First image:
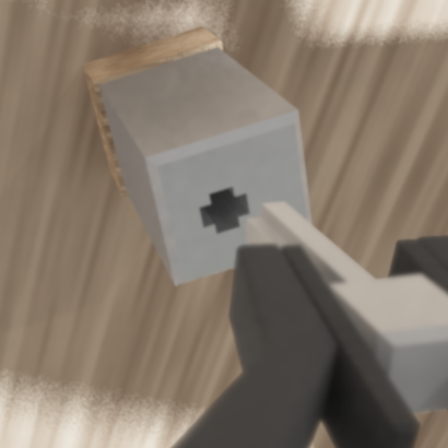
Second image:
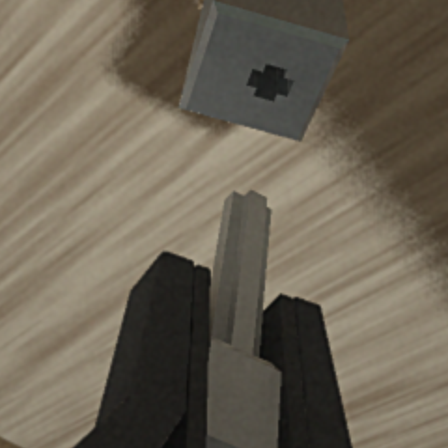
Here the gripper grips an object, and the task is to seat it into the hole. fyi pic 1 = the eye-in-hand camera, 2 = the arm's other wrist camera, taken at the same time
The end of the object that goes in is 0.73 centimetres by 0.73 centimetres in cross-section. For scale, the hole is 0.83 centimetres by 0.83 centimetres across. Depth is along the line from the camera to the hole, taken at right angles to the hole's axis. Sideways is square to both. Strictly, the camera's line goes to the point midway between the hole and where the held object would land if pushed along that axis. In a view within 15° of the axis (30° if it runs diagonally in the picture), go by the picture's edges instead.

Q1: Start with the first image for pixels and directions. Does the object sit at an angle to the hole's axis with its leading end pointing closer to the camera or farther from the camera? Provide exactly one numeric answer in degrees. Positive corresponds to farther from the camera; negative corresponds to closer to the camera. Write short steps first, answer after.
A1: If it were straight, the object would be seen about 38° from end-on
It's seen about 35° from end-on
Its rear end leans 38 - 35 = 3° closer to the camera, so its leading end points farther from the camera
=> 3

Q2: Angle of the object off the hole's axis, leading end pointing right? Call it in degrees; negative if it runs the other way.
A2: -4

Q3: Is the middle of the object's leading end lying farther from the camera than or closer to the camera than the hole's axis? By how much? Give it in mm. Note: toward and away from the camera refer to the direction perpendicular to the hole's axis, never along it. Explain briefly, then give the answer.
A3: The first image: leading end at [270, 225], hole at [224, 210]
The second image: leading end at [248, 203], hole at [270, 83]
Let g be the gap along the axis, d the offset away from the first image's camera, and s the offset to the right in the first image
s ≈ 4.0 mm
In the first image it looks 5.3 mm out along the axis: 0.58 g + 0.82 d - 0.02 s = 5.3
In the second image it looks 19.8 mm out along the axis: 0.64 g - 0.76 d + 0.09 s = 19.8
Solving: g = 20.7 mm, d = -8.1 mm
=> 8.1 mm closer

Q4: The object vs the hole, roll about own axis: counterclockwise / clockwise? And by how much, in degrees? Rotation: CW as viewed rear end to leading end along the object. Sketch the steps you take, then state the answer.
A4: Across its leading end, its midline runs from [245, 228] to [295, 223]
Matched to the hole, that would run from [245, 233] to [295, 217]
So it's rolled about 14° clockwise
=> 14° clockwise
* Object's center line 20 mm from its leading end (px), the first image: [345, 298]
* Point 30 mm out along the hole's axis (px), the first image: [303, 314]
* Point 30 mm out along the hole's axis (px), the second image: [265, 217]
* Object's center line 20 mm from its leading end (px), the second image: [231, 331]
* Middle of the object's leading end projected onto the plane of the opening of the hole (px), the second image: [253, 115]
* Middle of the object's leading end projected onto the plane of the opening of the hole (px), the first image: [219, 164]

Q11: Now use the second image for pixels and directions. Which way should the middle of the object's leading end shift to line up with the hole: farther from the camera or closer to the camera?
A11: Closer
